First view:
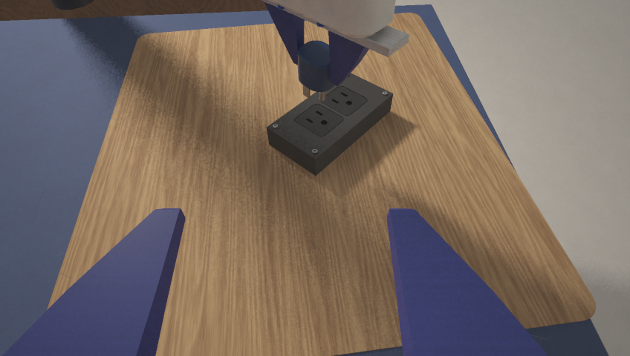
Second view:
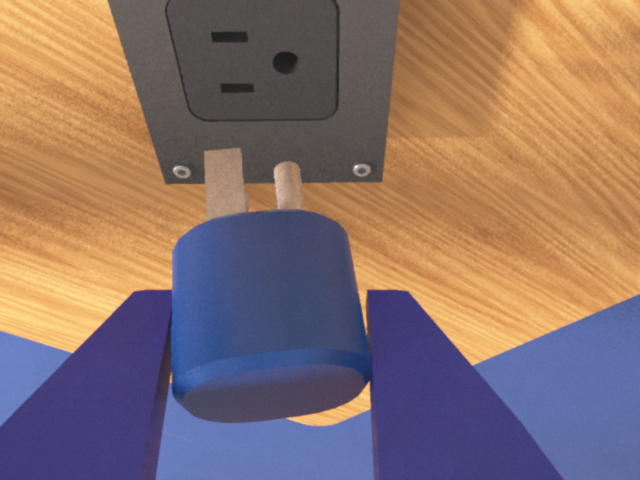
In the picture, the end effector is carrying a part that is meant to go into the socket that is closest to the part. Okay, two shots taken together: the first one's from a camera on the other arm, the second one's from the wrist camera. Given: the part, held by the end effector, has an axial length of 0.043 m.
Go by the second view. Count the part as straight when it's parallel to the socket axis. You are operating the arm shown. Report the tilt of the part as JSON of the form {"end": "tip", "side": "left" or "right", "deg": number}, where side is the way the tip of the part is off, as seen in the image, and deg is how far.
{"end": "tip", "side": "left", "deg": 8}
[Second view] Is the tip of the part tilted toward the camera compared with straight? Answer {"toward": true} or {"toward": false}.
{"toward": true}
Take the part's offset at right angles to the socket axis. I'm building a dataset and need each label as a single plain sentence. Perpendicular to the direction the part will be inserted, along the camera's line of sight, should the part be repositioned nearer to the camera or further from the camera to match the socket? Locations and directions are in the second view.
It should be repositioned nearer to the camera.
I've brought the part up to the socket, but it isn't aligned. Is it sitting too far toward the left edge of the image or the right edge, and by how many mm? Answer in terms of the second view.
The right edge, 1 mm
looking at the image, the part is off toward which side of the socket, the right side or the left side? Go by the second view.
the right side
